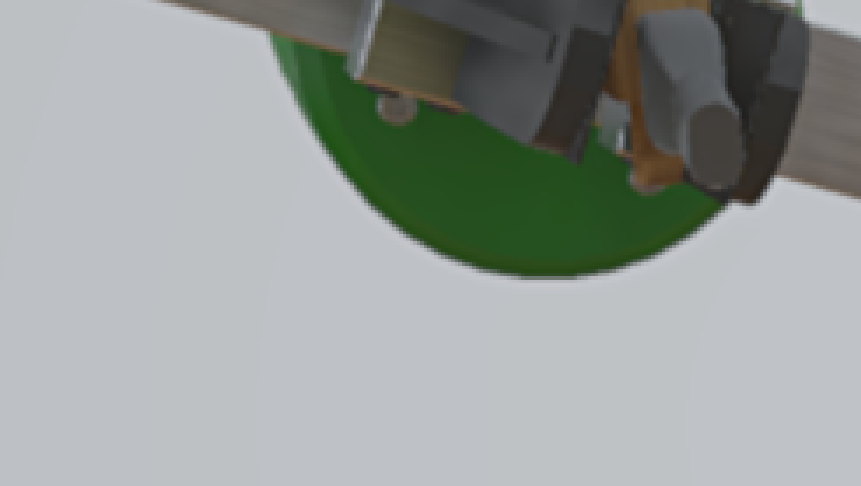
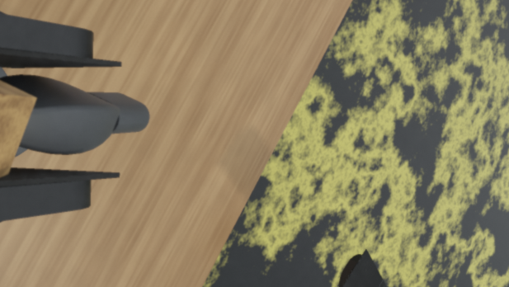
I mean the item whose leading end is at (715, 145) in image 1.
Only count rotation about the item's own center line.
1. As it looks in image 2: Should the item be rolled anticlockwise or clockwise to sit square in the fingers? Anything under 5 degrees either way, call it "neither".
anticlockwise
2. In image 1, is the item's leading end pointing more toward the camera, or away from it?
toward
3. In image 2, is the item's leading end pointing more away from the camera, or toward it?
away
